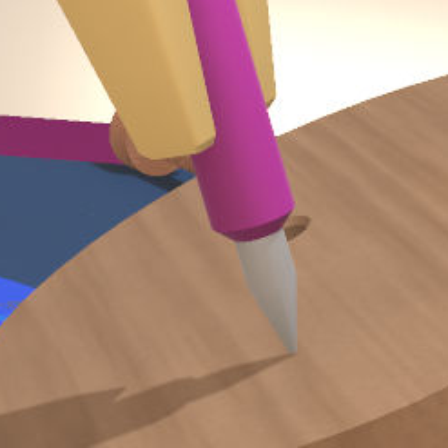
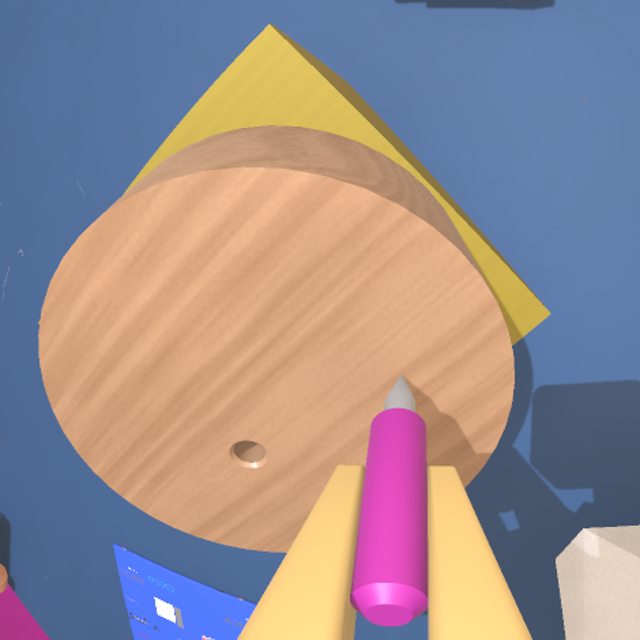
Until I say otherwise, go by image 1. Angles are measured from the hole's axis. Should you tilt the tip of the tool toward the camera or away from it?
away
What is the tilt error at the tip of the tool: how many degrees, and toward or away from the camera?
4.7° toward the camera
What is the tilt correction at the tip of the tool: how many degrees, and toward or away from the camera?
4.7° away from the camera
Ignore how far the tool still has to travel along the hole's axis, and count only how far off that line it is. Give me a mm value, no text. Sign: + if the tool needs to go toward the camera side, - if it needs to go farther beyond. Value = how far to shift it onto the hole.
-40
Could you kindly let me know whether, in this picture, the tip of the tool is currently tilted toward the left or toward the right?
The tip is tilted toward the left.
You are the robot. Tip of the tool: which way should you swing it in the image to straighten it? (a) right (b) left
a
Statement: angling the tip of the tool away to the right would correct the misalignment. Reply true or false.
true
